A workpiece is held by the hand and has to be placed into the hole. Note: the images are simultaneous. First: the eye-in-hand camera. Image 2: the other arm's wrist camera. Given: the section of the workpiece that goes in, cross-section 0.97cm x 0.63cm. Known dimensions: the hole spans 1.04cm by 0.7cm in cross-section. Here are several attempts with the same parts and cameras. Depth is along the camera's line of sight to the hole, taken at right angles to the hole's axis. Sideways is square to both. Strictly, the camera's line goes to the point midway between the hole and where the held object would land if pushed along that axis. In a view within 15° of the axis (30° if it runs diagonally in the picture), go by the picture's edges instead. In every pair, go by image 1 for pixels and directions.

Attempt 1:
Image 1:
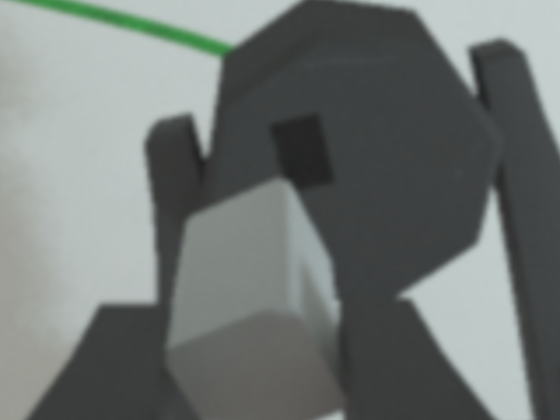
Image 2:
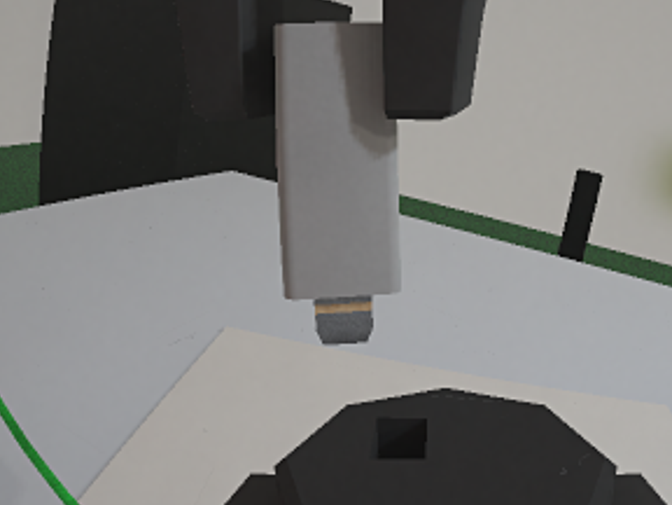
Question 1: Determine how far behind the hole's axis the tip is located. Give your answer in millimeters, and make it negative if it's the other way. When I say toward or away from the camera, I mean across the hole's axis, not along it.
3
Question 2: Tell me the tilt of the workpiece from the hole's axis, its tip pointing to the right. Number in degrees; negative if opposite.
1
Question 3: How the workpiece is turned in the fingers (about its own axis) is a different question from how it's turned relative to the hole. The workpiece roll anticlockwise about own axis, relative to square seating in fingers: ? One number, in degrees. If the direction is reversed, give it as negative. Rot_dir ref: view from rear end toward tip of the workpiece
25

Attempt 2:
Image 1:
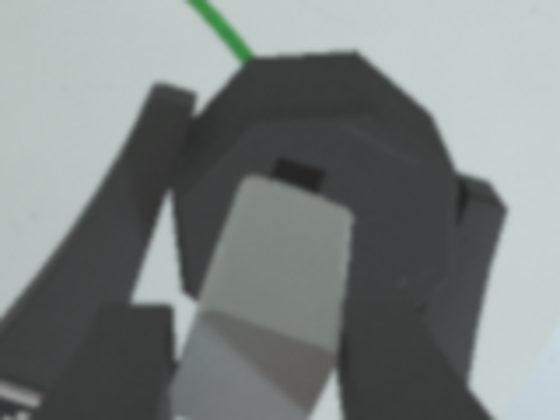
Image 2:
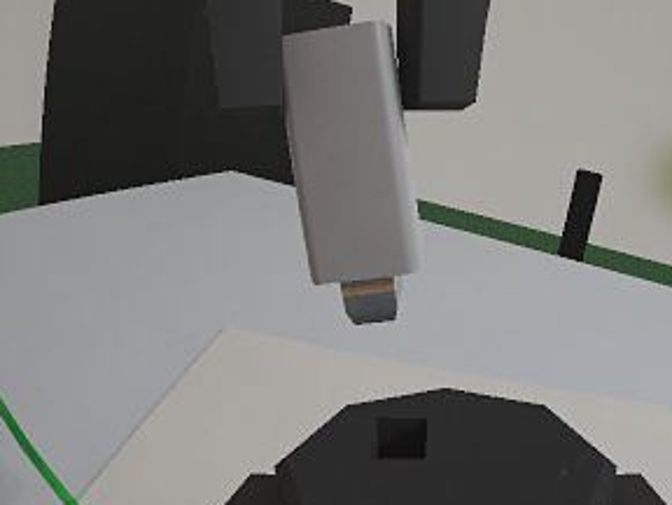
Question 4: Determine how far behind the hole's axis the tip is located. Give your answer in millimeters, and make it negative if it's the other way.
-5
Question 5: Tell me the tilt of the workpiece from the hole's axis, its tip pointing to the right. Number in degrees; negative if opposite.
7
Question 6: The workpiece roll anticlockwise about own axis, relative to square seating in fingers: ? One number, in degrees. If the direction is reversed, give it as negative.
-20

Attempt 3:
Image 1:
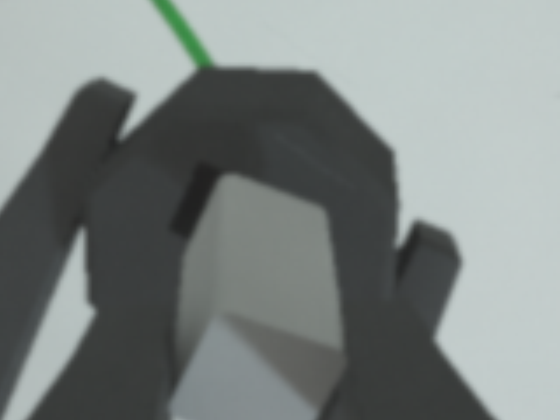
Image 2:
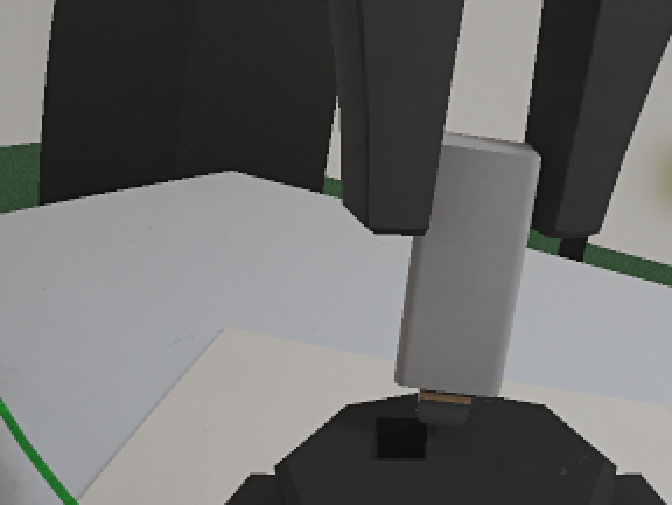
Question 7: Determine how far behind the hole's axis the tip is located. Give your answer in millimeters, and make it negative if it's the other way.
-2
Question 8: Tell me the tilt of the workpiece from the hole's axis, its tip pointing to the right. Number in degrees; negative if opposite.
-8
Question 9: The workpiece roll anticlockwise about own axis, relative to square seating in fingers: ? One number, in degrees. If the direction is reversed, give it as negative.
-24

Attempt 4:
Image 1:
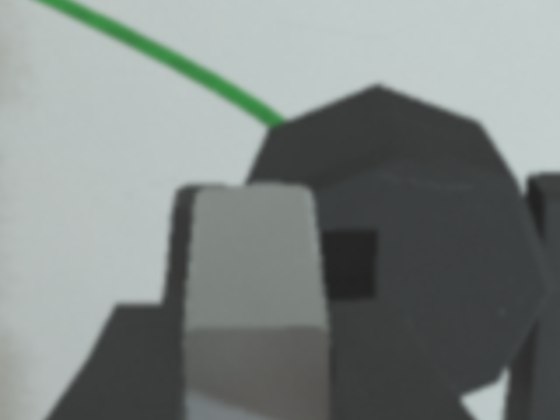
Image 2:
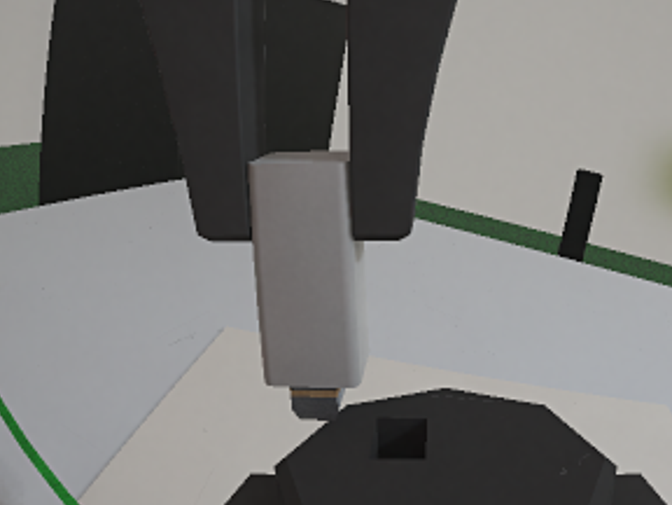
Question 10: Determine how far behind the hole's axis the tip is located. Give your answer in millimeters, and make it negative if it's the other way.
-9
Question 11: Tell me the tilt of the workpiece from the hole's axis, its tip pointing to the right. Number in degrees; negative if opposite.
0
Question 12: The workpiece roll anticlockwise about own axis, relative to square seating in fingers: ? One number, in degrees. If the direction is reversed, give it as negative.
0

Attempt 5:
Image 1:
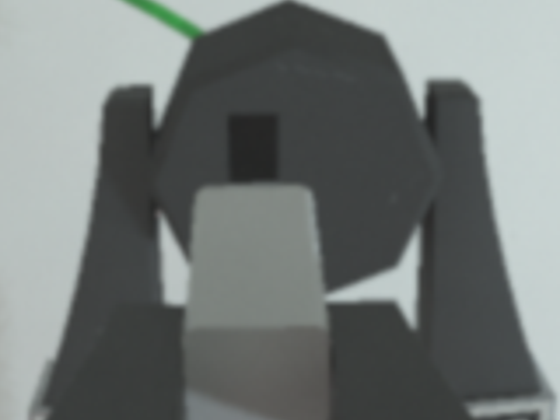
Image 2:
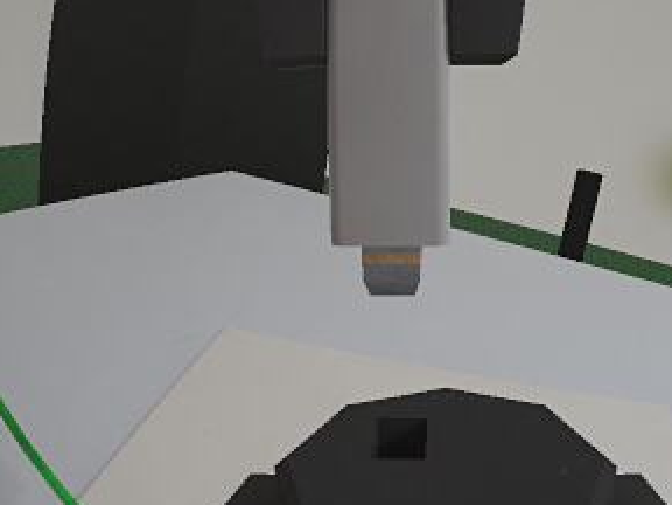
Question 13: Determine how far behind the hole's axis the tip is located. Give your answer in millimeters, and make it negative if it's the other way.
0
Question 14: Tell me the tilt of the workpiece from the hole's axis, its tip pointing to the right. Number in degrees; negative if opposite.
0
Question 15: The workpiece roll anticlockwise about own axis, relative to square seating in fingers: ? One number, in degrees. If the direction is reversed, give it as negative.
0

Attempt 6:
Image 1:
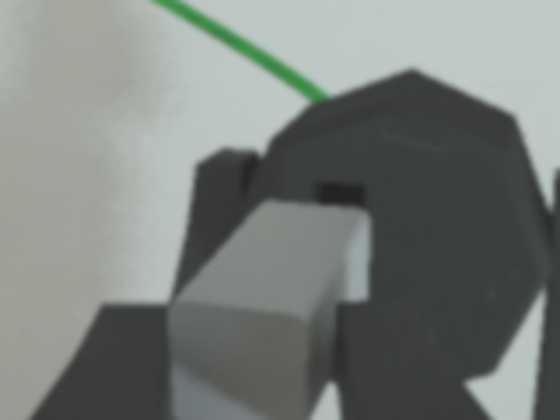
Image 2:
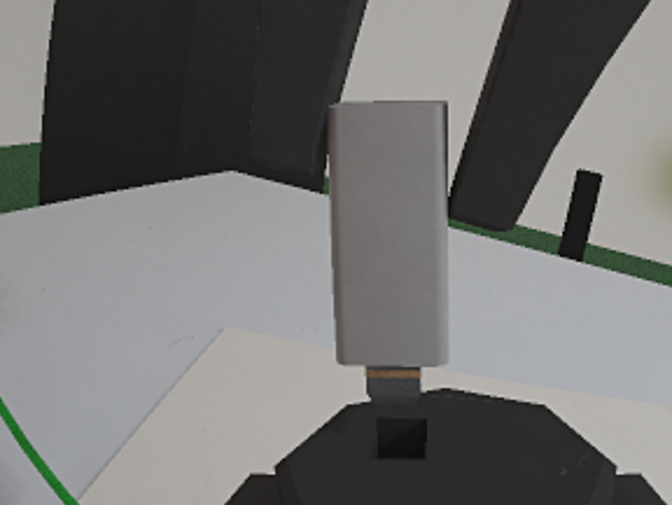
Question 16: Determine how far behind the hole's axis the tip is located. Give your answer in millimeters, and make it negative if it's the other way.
0
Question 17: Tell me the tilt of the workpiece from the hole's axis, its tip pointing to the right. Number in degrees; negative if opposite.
0
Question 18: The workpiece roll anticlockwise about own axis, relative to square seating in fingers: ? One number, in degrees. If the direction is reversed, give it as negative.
-1
